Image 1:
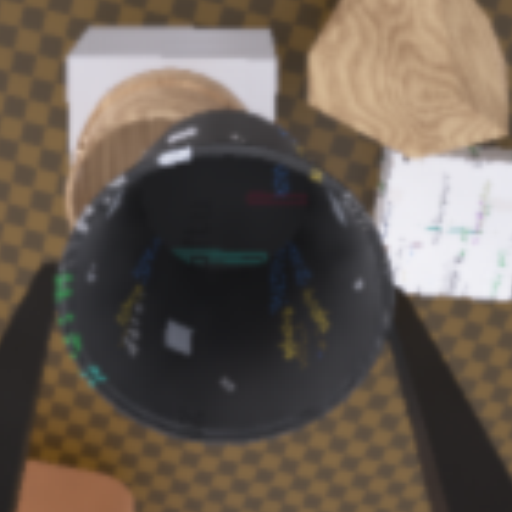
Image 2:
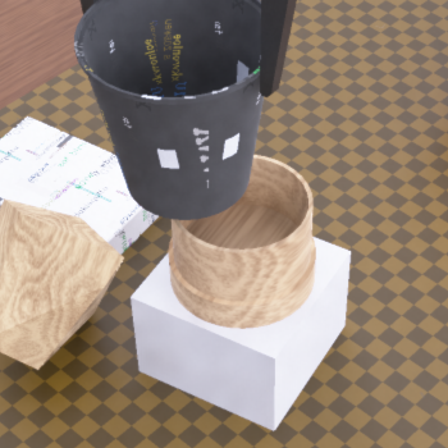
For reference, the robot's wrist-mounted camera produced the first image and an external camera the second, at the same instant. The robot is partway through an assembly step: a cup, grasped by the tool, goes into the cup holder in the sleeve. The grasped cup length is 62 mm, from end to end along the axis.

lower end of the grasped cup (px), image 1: (225, 192)
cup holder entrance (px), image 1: (161, 204)
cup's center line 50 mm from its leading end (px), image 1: (225, 280)
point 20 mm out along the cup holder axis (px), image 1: (155, 235)
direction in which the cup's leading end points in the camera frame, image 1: [0.08, -0.38, 0.92]
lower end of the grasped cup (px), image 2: (188, 176)
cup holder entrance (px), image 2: (241, 201)
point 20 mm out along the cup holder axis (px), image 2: (241, 160)
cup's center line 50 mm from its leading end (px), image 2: (178, 64)
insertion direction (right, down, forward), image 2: [-0.02, 0.67, 0.75]
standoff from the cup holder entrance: 11.4 mm
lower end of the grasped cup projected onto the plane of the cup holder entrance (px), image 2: (189, 199)
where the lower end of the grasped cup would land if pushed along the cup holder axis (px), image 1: (225, 176)
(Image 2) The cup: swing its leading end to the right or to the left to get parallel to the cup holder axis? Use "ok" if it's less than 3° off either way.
ok
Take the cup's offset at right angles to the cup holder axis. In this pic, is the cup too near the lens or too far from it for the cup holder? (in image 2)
Too far
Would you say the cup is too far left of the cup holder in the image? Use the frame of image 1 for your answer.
No
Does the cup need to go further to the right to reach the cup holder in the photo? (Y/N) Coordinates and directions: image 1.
N
